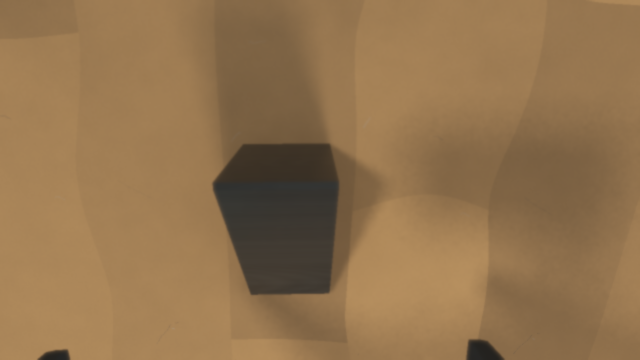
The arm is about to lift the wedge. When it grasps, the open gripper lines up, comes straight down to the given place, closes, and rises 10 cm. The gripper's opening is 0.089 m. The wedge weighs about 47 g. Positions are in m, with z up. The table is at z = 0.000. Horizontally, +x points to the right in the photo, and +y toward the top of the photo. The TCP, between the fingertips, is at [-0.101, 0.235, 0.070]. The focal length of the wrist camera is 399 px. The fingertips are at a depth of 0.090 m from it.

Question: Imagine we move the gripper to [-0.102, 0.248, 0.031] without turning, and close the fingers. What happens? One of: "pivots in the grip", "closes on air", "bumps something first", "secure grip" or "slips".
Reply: secure grip
